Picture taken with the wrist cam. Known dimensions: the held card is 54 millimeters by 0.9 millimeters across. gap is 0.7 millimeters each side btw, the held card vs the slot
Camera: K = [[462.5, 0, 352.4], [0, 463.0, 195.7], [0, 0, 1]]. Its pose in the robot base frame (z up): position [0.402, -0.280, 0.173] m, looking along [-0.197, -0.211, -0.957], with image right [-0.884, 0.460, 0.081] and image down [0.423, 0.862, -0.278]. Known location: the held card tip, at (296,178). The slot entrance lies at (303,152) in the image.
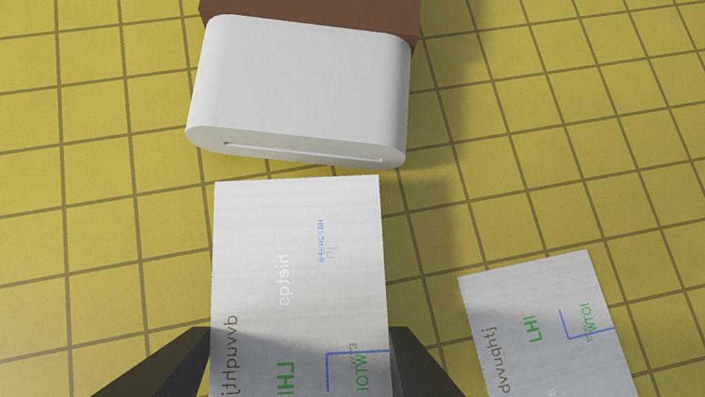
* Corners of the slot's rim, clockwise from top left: (225,142), (380,159), (379,161), (226,145)
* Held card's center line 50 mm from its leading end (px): (299,335)
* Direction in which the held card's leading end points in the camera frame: [-0.05, -0.97, 0.25]
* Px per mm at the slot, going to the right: 2.8
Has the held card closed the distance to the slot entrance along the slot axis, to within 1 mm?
No
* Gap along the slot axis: 13.2 mm
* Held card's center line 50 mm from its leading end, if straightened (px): (277,335)
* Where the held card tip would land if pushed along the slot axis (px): (301,141)
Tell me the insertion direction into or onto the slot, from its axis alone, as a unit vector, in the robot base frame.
[-0.53, -0.85, 0.00]
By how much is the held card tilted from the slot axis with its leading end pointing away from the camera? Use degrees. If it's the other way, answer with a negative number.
-1
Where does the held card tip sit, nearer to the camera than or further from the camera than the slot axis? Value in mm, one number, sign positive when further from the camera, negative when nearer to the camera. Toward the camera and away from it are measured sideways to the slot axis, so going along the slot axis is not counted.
-9.4
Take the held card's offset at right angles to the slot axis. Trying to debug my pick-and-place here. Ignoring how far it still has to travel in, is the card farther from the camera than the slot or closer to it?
Closer
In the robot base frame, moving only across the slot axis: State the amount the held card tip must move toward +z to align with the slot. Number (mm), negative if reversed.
-9.4
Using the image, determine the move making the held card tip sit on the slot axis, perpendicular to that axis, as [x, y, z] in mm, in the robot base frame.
[-0.5, 0.3, -9.4]
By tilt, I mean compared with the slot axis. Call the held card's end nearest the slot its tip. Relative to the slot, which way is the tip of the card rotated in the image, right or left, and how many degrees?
Left, 8 degrees
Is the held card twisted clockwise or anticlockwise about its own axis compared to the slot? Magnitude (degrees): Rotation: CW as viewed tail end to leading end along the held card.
Anticlockwise, 5 deg
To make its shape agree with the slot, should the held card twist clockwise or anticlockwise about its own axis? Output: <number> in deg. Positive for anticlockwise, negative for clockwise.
-5
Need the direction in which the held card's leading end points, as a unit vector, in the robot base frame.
[-0.42, -0.91, 0.02]
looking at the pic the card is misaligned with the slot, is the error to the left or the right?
to the left
